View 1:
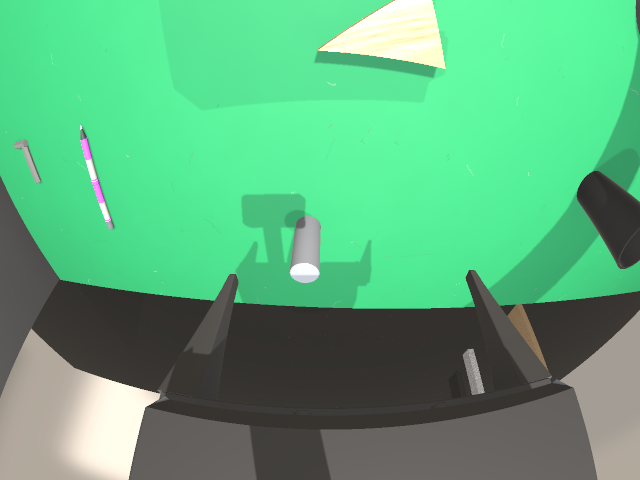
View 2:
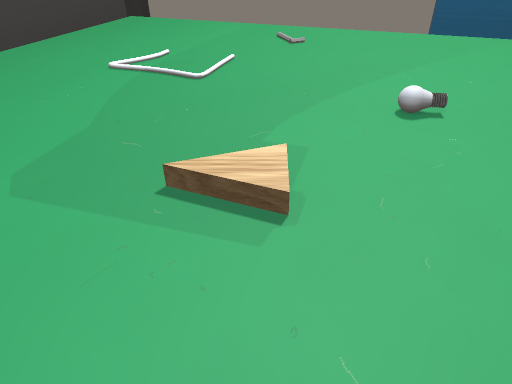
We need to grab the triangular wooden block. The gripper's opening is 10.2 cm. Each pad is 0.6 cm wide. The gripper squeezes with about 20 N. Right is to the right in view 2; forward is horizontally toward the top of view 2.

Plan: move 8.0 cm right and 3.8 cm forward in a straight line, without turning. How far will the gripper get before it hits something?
All the way
